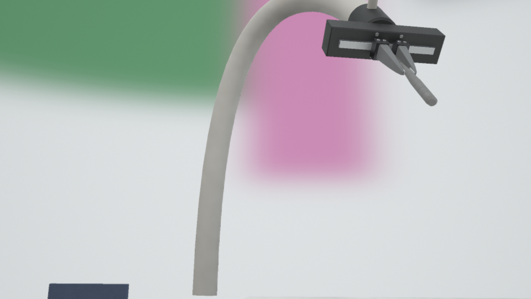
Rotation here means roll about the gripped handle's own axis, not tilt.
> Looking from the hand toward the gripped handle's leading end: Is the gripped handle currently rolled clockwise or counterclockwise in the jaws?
Counterclockwise
